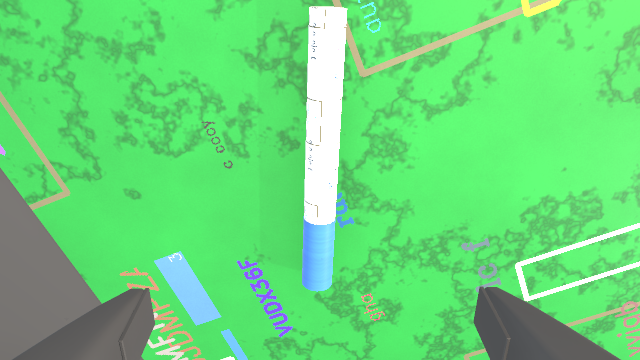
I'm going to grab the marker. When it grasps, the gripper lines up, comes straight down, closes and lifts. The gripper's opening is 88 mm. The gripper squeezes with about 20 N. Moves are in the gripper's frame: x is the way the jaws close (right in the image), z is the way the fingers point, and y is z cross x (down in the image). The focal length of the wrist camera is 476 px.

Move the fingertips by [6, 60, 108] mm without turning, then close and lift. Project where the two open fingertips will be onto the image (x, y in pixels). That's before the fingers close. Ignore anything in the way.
[241, 262] and [407, 261]

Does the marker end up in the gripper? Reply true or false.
true

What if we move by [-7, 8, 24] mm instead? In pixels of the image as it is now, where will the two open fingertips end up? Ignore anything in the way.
[155, 277] and [426, 276]

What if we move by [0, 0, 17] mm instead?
[169, 270] and [459, 268]
